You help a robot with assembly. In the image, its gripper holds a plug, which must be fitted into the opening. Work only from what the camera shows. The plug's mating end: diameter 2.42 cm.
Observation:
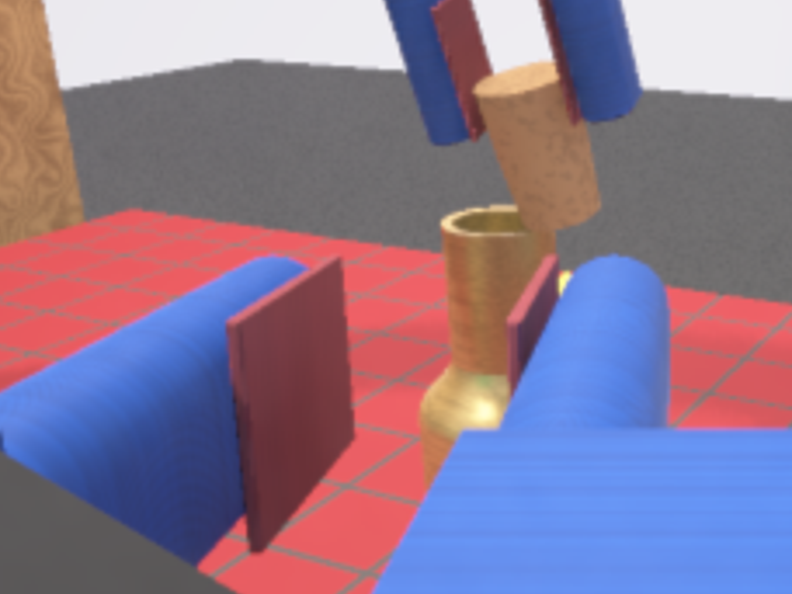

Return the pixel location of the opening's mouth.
(498, 221)
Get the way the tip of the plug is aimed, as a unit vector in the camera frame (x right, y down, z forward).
[0.21, 0.86, 0.47]
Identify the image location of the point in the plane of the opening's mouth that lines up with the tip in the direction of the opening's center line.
(562, 223)
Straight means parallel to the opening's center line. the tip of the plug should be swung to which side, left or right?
left
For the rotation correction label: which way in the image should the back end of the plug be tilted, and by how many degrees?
Right, 13.0°
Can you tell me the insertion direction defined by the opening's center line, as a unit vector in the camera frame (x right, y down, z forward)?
[0.00, 0.93, 0.36]
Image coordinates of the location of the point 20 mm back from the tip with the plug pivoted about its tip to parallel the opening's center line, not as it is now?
(559, 139)
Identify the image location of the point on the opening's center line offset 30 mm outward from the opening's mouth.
(491, 109)
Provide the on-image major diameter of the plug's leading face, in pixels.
80 px
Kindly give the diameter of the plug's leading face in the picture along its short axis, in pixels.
29 px
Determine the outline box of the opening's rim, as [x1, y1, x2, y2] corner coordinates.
[451, 209, 544, 233]
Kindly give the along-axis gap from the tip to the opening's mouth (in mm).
2.8 mm
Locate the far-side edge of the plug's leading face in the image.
(559, 199)
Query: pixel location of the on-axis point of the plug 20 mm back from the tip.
(541, 143)
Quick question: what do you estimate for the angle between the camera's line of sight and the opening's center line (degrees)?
74.7°
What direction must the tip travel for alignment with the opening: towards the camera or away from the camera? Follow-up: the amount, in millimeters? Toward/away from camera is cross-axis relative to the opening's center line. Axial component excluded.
Can't tell exactly from this view: probably between 8.0 mm towards and 7.0 mm away. A closer look or another angle would help.
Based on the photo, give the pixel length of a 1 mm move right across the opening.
3.7
